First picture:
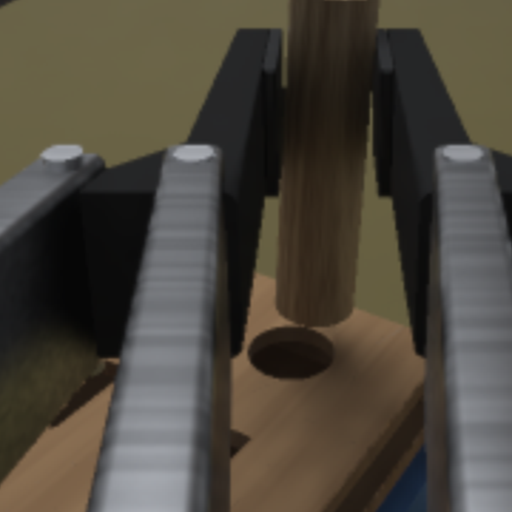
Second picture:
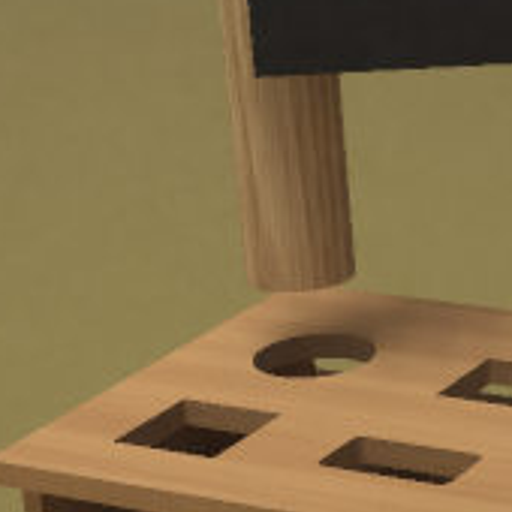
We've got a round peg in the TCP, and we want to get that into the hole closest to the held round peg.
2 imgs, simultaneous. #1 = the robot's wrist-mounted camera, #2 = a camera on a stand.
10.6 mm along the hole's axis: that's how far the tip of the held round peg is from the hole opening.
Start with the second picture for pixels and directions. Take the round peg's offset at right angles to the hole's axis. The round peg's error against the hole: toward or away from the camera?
Away

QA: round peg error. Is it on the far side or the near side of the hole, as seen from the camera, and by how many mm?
Far side, 4 mm

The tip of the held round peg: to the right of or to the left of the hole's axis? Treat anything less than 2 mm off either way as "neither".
neither

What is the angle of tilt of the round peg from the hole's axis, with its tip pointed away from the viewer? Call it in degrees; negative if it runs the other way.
-1.8
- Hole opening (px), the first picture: [291, 351]
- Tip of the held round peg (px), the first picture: [314, 304]
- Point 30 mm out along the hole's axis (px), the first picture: [293, 219]
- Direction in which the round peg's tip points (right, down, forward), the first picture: [-0.06, 0.93, 0.36]
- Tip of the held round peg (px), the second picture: [300, 275]
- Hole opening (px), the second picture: [314, 355]
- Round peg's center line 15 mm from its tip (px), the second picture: [291, 174]
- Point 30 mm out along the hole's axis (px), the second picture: [296, 152]
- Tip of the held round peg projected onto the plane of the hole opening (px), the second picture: [307, 345]
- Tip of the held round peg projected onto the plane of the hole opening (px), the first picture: [313, 348]

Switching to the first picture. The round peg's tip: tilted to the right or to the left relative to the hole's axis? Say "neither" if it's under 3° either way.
neither

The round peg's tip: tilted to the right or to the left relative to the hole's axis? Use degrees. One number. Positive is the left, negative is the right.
1.9
